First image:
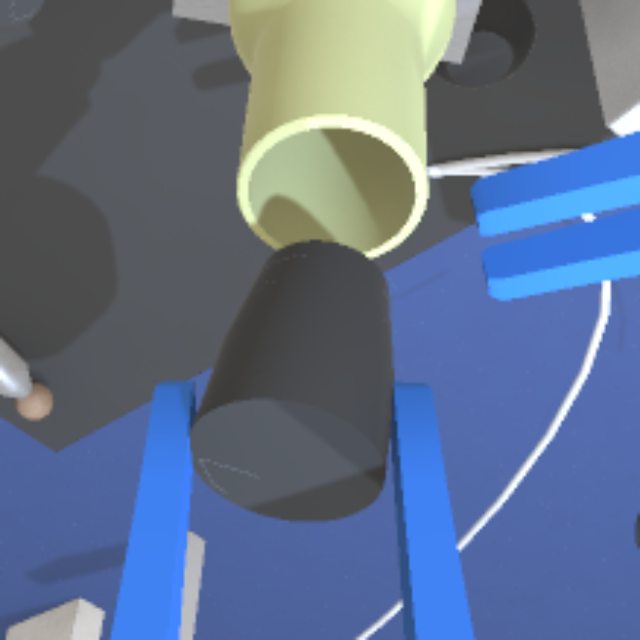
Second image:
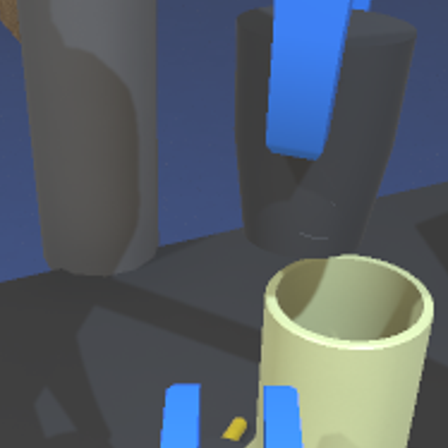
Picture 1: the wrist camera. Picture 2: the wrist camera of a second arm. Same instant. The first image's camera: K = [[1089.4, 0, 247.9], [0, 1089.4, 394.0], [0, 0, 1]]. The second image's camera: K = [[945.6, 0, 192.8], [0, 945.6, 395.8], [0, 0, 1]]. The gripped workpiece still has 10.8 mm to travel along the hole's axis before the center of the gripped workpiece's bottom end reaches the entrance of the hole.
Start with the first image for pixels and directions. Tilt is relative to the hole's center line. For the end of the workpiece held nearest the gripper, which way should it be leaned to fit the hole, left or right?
right

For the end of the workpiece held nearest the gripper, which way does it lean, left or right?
left

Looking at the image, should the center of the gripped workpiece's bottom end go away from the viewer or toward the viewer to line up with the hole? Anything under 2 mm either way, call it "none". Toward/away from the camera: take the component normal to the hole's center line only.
toward

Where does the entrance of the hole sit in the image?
[331, 196]

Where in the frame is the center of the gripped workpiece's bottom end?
[323, 289]

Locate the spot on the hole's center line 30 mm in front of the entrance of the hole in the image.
[323, 340]

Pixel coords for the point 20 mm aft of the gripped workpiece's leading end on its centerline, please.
[302, 387]

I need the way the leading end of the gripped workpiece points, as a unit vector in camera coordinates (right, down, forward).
[0.20, -0.75, 0.63]

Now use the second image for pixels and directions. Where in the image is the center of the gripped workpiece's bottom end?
[302, 233]

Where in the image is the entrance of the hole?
[349, 297]

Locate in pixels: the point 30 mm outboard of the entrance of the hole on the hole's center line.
[371, 134]

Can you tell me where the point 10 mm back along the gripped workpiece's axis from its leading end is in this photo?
[308, 176]

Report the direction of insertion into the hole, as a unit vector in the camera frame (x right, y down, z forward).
[-0.01, 0.77, 0.64]

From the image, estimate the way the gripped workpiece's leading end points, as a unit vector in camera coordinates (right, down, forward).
[-0.04, 0.83, 0.55]

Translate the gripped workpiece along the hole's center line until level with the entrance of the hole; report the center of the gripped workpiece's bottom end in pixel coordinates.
[297, 287]

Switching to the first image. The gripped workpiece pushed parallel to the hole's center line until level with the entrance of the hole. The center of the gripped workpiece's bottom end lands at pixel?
[326, 241]
